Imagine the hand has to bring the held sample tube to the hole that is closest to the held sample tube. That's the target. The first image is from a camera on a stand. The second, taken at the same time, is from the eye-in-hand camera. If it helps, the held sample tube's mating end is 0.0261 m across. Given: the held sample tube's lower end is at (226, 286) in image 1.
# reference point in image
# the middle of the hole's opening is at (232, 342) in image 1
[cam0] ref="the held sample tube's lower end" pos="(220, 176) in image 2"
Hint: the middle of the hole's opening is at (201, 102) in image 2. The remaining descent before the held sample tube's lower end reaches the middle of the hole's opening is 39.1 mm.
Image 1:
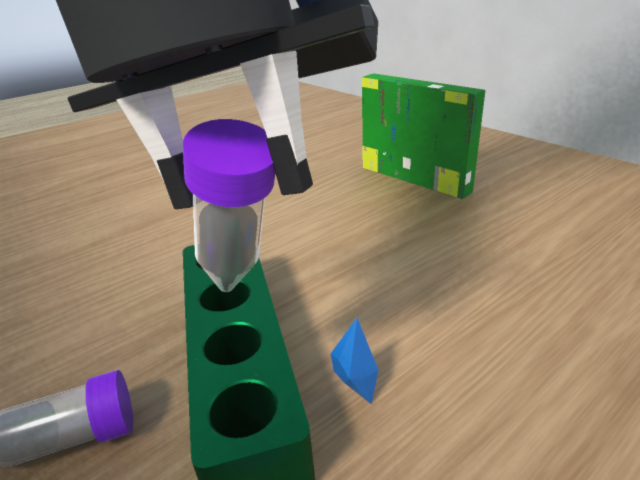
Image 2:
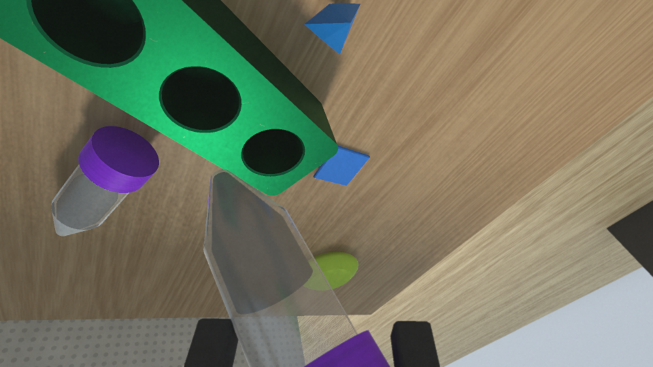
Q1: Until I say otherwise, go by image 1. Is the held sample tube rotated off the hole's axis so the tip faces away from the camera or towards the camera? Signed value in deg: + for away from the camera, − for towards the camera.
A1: 17
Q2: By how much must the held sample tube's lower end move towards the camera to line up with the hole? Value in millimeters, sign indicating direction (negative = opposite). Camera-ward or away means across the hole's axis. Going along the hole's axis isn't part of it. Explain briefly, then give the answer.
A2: Image 1: tip at (226, 286), hole at (232, 342)
Image 2: tip at (220, 176), hole at (201, 102)
Let g be the gap along the axis, d the offset away from image 1's camera, and s the offset to the right in image 1
s ≈ 2.6 mm
In image 1 it looks 24.8 mm out along the axis: 0.74 g + 0.67 d = 24.8
In image 2 it looks 22.8 mm out along the axis: 0.55 g - 0.48 d - 0.68 s = 22.8
Solving: g = 39.2 mm, d = -6.3 mm
So: -6.3
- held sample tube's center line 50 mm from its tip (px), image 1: (229, 203)
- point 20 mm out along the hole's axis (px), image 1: (225, 311)
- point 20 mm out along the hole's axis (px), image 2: (200, 134)
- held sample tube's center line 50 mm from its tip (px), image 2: (289, 317)
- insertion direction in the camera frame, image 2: [-0.23, -0.73, 0.65]
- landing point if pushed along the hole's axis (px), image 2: (218, 107)
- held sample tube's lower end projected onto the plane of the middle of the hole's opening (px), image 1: (239, 349)
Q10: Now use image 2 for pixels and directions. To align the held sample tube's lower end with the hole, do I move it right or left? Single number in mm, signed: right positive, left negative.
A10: -6.4
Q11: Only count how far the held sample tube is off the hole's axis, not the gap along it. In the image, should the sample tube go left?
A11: Yes
